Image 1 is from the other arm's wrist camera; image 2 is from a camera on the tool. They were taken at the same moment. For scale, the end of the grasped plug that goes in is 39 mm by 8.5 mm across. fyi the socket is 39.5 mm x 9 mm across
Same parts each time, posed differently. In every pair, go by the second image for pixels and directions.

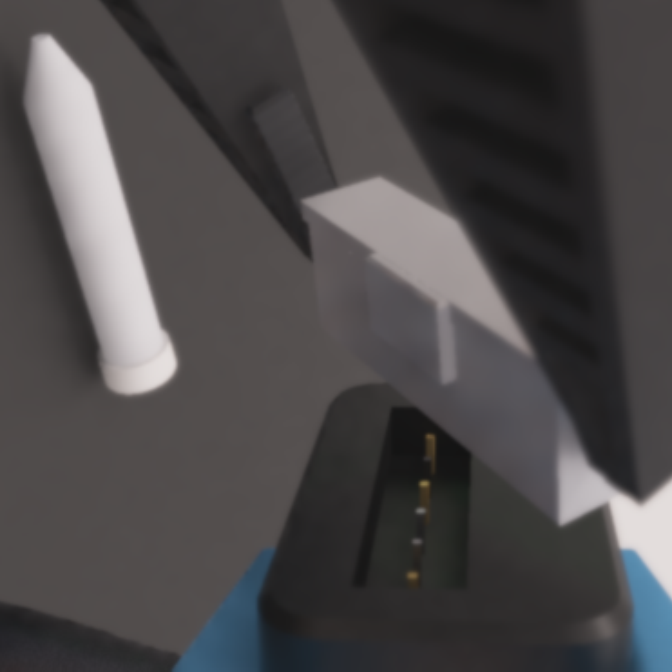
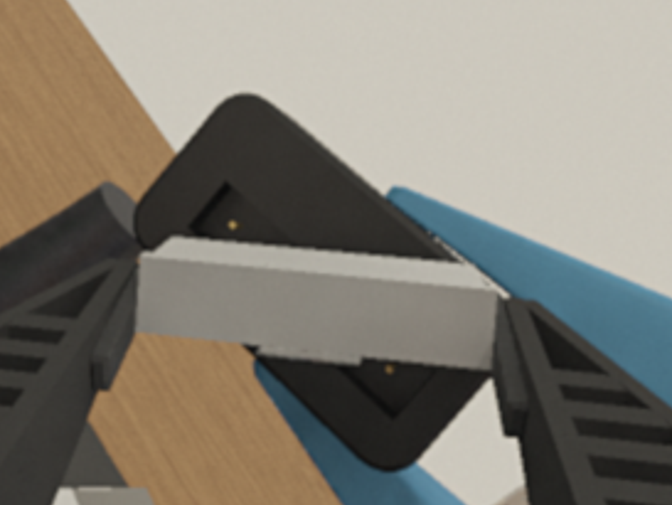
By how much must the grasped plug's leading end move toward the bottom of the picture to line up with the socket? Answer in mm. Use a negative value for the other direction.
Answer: 2.0
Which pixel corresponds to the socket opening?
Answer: (305, 295)
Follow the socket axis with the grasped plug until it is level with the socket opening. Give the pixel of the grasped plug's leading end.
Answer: (329, 280)
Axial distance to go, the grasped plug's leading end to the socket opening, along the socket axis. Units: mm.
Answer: 8.8 mm

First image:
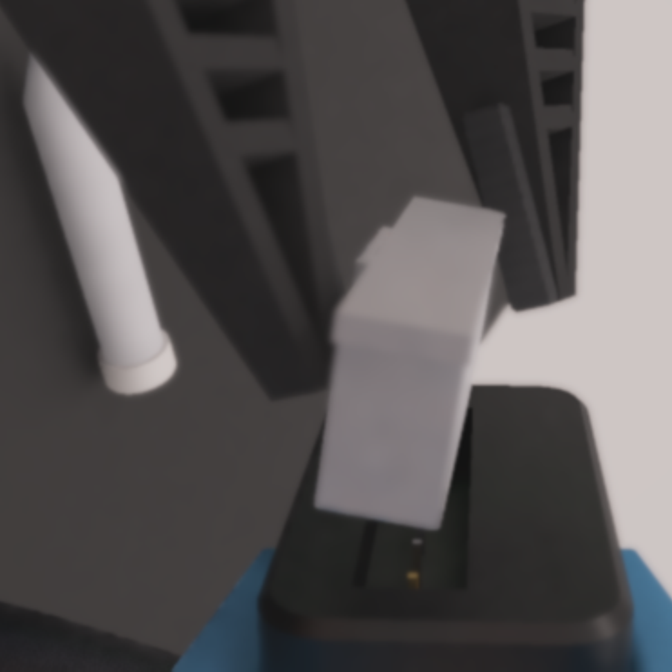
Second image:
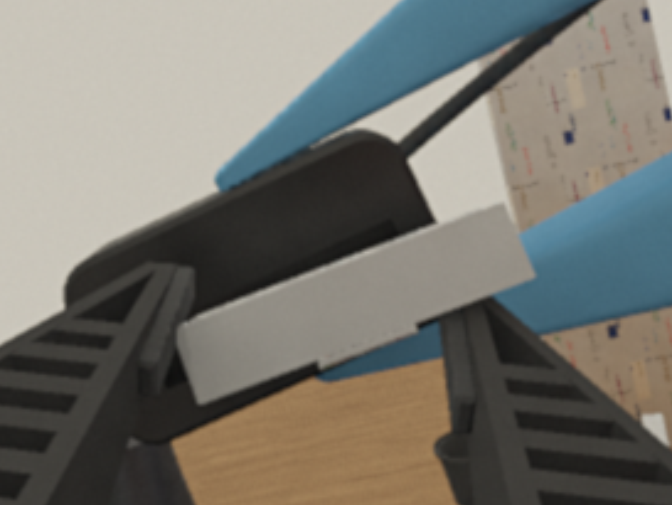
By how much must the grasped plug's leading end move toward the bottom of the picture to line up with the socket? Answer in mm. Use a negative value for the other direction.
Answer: 4.1
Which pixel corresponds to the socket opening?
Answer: (278, 304)
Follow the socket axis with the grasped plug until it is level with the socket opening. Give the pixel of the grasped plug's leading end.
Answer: (345, 276)
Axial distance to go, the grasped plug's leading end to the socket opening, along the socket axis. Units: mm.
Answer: 10.6 mm

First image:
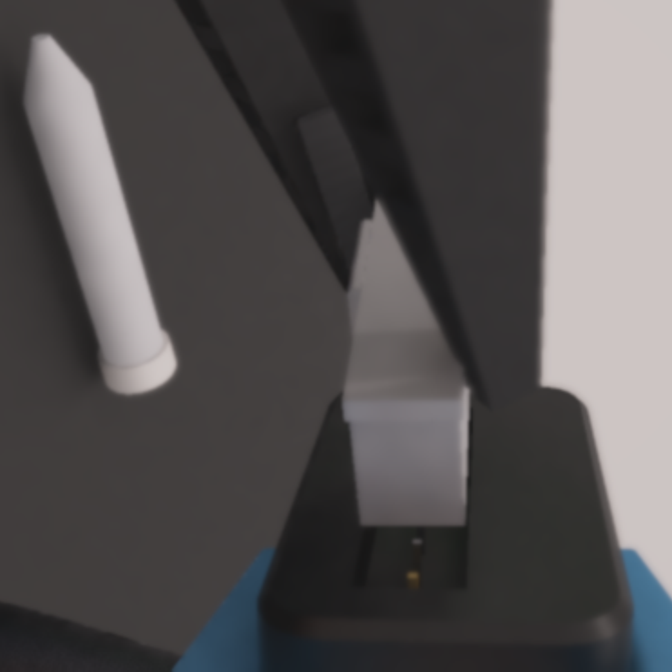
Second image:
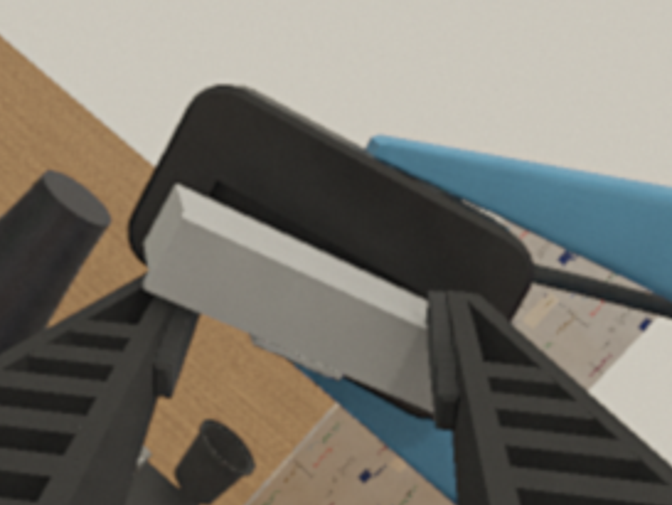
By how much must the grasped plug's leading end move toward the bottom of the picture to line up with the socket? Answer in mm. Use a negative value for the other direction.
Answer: 2.1
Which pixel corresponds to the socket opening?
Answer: (325, 275)
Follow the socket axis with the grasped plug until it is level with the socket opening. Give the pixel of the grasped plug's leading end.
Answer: (297, 260)
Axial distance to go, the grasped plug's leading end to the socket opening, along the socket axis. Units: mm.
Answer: 9.0 mm
